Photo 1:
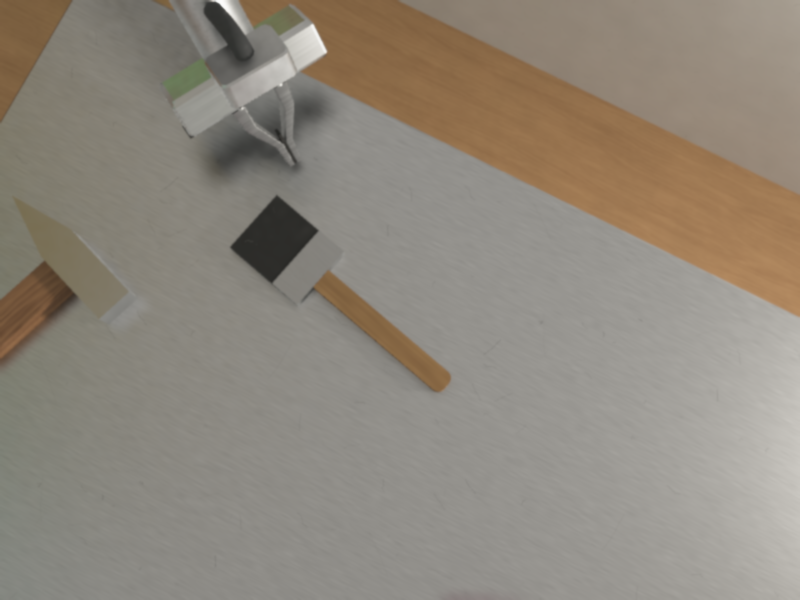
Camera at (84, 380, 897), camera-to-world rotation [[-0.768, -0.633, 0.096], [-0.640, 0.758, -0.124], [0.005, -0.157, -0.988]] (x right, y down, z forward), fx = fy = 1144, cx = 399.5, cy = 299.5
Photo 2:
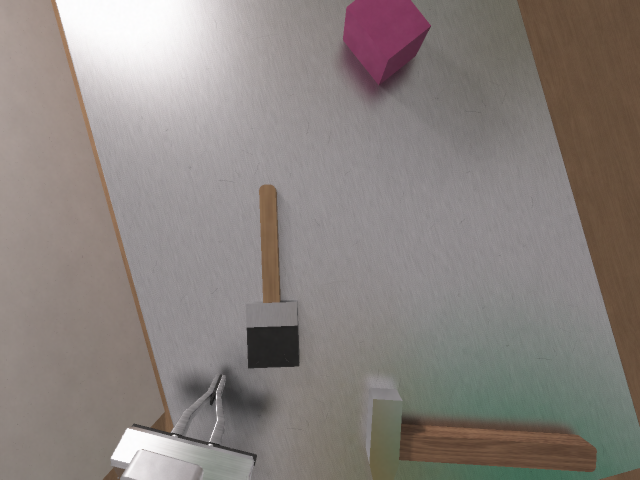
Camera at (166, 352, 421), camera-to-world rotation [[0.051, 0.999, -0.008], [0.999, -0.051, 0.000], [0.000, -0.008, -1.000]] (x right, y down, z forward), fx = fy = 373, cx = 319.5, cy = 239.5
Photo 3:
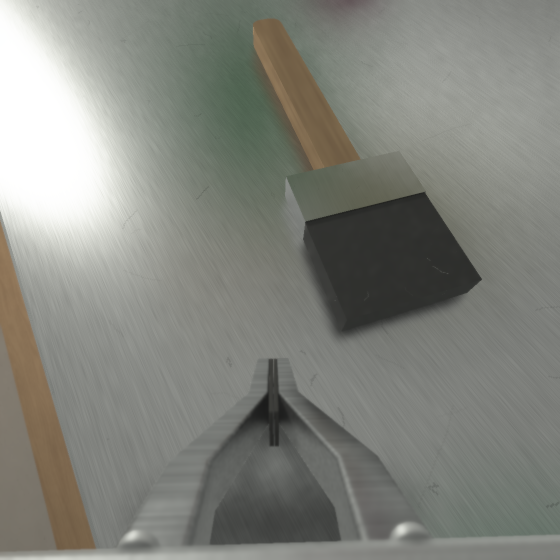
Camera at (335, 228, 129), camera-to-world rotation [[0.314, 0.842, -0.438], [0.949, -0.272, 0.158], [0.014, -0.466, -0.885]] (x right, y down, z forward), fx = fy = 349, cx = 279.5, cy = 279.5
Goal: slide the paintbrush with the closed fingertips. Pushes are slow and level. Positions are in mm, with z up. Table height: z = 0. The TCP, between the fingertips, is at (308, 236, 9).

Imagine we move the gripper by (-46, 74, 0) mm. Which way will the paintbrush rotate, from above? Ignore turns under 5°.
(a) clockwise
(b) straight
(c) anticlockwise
c

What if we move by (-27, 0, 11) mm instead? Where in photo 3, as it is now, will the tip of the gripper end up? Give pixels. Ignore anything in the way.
(249, 289)

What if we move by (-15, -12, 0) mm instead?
(227, 341)

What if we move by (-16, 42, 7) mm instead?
(370, 289)

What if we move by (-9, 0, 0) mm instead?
(265, 348)
